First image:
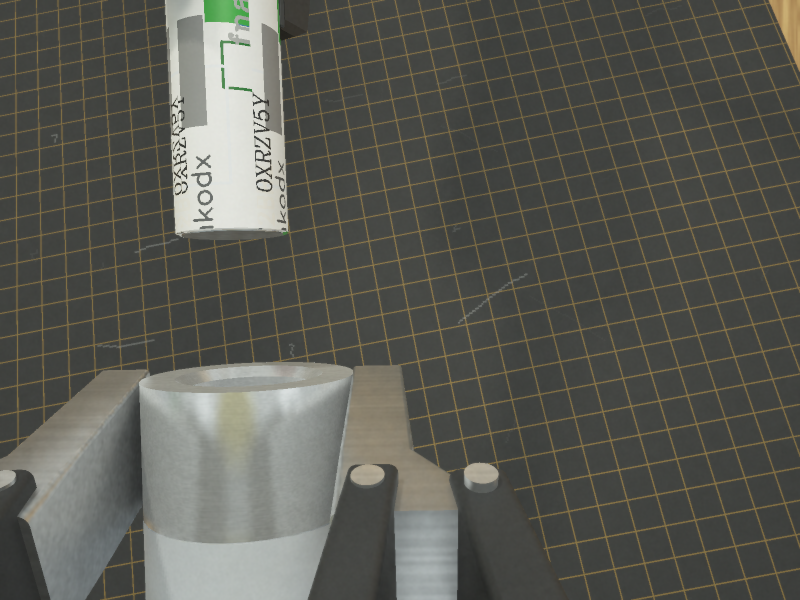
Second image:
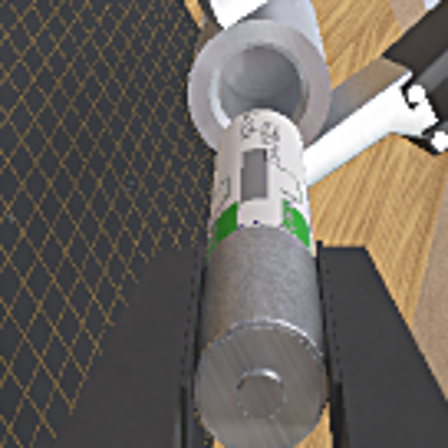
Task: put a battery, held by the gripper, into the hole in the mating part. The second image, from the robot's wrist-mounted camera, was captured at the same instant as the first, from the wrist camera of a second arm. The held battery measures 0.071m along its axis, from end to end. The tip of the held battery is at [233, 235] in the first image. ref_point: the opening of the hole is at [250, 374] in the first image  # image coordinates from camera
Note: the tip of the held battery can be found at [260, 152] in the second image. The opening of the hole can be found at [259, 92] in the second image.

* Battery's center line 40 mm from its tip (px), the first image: [224, 27]
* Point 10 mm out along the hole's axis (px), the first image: [249, 322]
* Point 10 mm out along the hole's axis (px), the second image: [259, 108]
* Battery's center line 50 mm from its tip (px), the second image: [260, 297]
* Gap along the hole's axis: 26.9 mm
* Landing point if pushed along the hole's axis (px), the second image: [260, 104]
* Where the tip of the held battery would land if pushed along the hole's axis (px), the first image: [236, 374]

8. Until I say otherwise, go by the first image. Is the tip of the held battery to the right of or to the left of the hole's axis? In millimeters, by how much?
Left, 2.6 mm

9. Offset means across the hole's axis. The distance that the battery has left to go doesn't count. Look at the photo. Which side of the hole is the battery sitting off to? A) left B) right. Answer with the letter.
A

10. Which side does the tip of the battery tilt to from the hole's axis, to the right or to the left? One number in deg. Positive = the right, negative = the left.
1

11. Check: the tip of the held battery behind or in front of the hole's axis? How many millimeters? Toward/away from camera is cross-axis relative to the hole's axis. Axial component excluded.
Behind, 2.1 mm

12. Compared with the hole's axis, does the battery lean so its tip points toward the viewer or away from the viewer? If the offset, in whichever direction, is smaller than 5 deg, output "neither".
neither
